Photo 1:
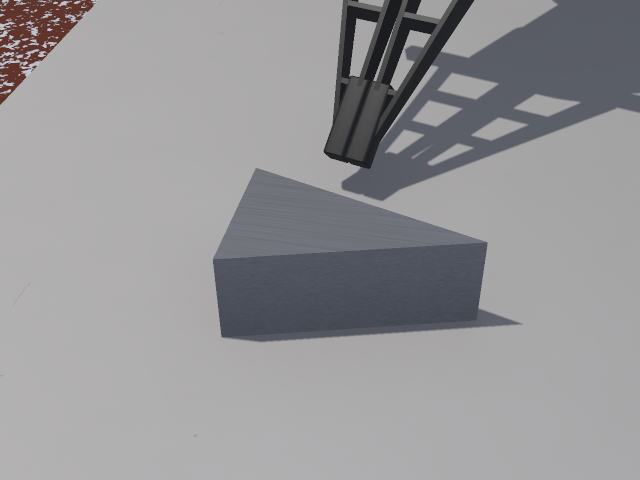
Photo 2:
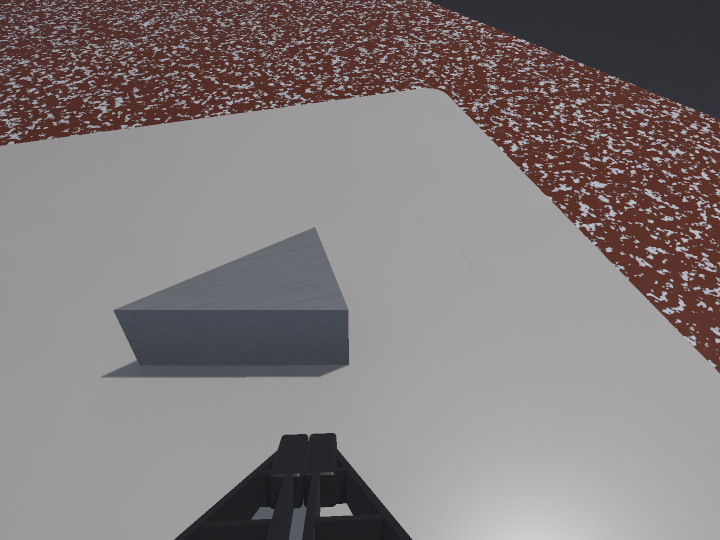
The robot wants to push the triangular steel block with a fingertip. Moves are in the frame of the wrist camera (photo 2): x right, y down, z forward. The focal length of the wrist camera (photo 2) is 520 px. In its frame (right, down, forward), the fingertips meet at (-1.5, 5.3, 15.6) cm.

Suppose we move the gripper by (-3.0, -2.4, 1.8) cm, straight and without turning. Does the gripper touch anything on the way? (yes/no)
no

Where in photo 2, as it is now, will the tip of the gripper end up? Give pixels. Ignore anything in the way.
(226, 358)

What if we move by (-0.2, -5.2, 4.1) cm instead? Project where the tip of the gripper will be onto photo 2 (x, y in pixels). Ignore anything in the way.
(314, 274)
